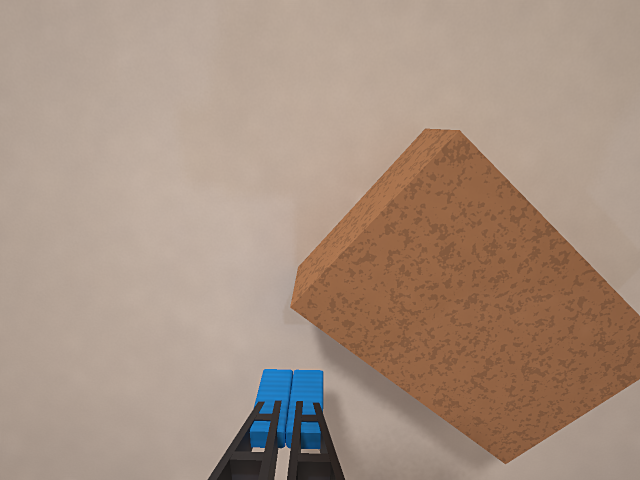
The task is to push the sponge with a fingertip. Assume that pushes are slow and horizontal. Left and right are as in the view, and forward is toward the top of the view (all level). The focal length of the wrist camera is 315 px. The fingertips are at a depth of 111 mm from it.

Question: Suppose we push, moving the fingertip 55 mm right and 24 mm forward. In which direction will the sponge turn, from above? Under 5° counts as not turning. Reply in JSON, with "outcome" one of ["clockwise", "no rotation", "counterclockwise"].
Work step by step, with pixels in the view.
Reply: The push goes from [293, 376] to [460, 320].
In the view, it goes mostly right.
The center of mass is at [467, 306]. Projected to the push's height, it's at [473, 314].
The push's line passes through the center of mass.
Pushing right, through the center of mass, slides it with almost no turn.
Answer: {"outcome": "no rotation"}
